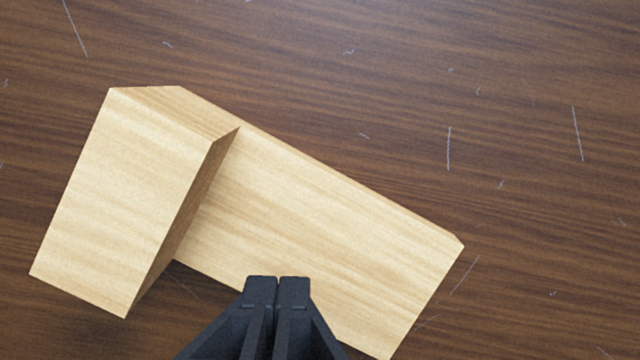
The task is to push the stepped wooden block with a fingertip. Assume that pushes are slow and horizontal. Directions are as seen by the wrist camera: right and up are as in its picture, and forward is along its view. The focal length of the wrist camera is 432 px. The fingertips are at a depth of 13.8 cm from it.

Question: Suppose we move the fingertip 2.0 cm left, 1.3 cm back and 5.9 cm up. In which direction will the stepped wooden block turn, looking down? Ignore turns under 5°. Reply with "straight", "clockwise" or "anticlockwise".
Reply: anticlockwise

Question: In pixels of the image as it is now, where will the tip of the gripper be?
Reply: (206, 111)

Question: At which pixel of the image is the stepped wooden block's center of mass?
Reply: (234, 214)
